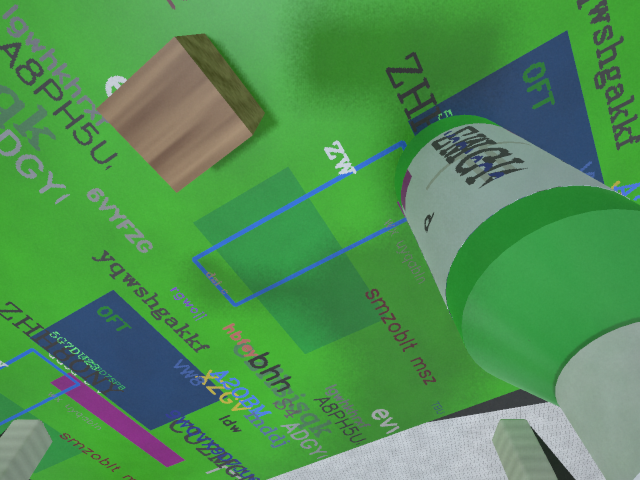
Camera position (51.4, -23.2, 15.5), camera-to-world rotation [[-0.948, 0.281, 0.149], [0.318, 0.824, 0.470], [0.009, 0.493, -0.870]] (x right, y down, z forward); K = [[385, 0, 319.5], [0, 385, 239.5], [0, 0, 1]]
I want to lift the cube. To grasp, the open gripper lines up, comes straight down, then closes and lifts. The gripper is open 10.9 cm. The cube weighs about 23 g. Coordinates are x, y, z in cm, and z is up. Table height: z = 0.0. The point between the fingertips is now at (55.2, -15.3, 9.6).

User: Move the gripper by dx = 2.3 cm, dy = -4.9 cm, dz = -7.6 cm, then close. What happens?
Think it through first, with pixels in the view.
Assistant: Open fingertips: (35, 171) and (334, 173)
Their height above the table: 2.0 cm
Way in: clear.
The fingers overlap it by 1.3 cm from their tips.
They meet a corner or a slope.
That's too steep for friction to hold.
Answer: It slips out as the fingers close.

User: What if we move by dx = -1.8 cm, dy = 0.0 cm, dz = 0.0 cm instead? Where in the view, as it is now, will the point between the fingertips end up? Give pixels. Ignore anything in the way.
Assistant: (343, 414)

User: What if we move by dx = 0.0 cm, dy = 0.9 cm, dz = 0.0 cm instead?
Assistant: (285, 451)

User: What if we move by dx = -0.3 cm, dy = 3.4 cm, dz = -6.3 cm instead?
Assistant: (323, 340)
